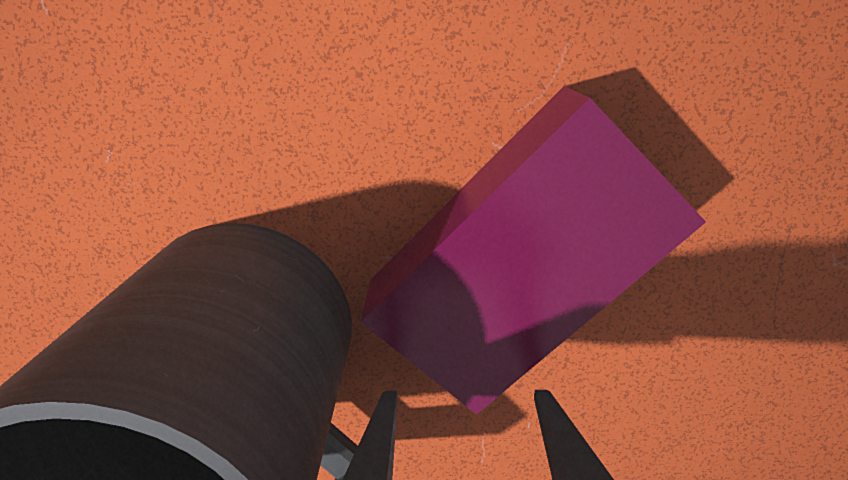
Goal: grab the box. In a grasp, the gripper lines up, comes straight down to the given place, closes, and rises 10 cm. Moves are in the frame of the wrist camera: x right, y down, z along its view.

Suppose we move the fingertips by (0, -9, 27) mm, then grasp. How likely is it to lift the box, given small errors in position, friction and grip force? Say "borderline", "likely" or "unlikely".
unlikely
